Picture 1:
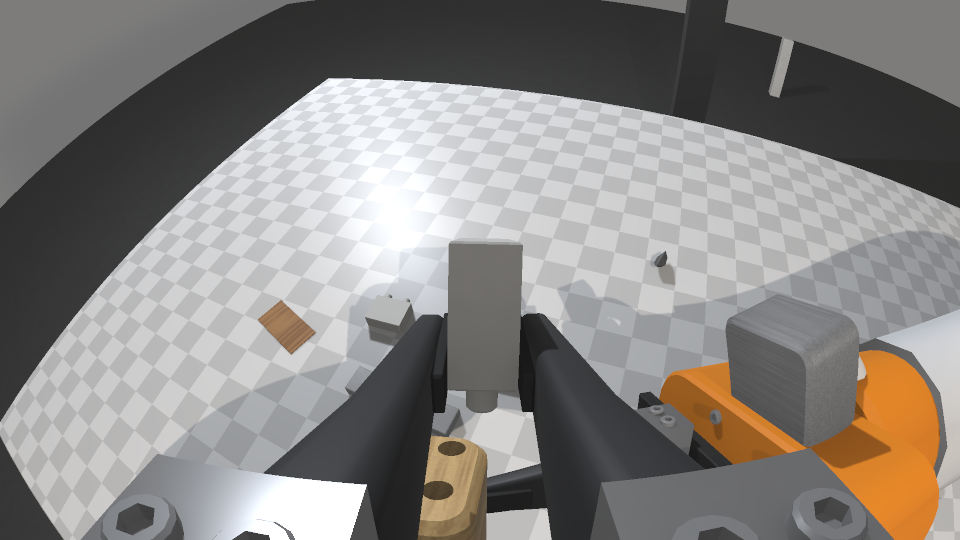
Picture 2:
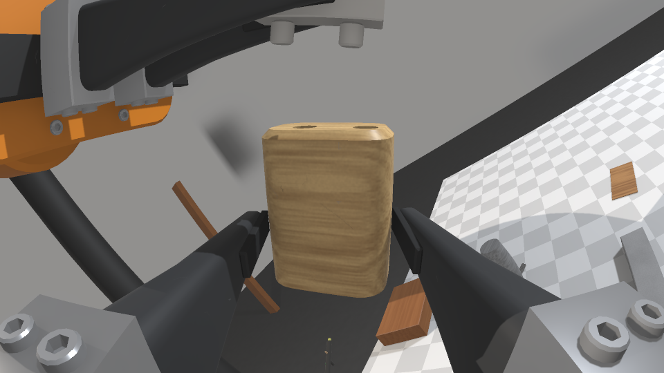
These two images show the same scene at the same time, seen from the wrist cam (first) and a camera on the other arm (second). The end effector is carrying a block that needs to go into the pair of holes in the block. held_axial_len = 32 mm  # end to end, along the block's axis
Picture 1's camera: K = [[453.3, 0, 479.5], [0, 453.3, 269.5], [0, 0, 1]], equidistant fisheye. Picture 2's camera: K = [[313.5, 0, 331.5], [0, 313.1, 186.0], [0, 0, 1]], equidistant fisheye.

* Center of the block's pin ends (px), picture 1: (481,392)
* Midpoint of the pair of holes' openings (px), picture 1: (445,467)
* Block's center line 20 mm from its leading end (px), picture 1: (483,298)
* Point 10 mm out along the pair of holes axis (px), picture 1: (443,432)
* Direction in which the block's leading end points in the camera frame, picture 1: [-0.02, 1.00, 0.09]
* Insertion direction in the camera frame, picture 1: [0.00, 0.98, 0.19]
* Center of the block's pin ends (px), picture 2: (315,44)
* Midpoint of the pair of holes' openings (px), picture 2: (334,126)
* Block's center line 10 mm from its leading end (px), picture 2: (318,7)
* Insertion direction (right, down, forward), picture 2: [0.02, 0.95, 0.30]
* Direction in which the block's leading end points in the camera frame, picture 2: [-0.07, 0.94, 0.33]
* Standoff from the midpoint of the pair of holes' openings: 22.0 mm
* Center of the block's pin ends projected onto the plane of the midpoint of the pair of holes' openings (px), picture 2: (317,130)
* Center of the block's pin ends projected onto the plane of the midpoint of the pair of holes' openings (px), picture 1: (481,476)
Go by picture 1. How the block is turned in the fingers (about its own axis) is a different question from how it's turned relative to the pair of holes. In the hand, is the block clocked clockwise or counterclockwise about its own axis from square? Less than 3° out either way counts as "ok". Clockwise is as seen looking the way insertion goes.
ok
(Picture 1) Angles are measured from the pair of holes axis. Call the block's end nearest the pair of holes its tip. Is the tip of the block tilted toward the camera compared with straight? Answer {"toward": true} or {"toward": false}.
{"toward": true}
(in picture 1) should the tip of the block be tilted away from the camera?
yes
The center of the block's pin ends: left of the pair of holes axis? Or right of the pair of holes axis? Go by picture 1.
Right
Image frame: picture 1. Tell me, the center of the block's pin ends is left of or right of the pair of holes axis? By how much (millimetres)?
8.3 mm right
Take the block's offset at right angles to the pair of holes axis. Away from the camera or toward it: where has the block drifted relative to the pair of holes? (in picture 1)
Toward it
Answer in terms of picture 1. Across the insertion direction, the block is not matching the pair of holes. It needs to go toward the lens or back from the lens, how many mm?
Back from the lens, 3.5 mm.
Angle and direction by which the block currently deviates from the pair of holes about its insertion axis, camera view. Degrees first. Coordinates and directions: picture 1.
7.0° counterclockwise
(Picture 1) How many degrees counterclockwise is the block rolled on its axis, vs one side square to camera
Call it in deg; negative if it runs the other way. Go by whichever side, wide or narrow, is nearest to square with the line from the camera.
0.6
